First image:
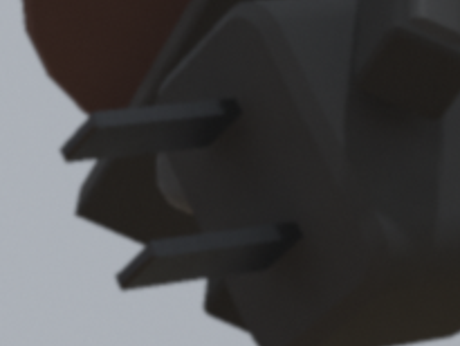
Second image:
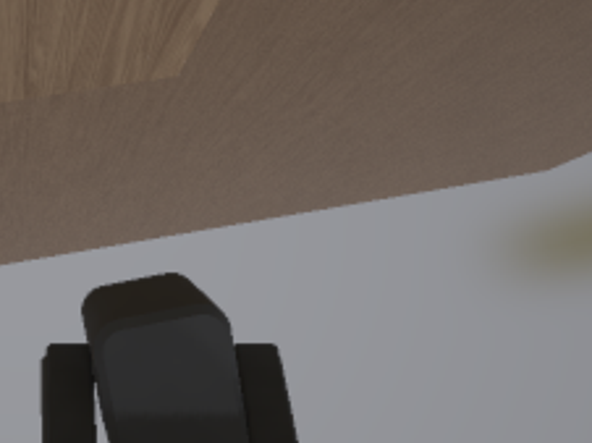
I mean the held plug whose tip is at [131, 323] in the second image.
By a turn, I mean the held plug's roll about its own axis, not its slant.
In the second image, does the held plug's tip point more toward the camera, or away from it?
Away

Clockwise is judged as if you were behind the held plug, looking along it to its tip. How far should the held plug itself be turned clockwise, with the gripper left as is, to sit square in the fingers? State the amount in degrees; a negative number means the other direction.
11.4

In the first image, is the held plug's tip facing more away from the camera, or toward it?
Toward

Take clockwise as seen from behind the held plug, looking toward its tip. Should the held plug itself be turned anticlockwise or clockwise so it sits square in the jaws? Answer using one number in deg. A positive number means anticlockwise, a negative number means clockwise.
-11.4
